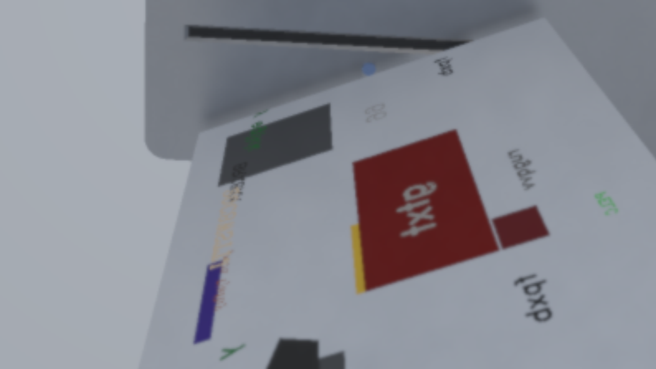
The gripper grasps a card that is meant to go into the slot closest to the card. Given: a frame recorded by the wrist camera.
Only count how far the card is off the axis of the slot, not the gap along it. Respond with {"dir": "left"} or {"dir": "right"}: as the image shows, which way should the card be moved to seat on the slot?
{"dir": "right"}
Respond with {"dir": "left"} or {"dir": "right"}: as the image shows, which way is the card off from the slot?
{"dir": "left"}
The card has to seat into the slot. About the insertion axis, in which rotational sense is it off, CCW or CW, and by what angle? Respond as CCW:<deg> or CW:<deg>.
CCW:23.3
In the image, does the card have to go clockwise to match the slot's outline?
Yes.
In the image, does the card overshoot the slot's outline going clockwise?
No.
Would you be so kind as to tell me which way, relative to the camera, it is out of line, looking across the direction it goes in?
Away from the camera
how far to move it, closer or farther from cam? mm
closer, 5 mm
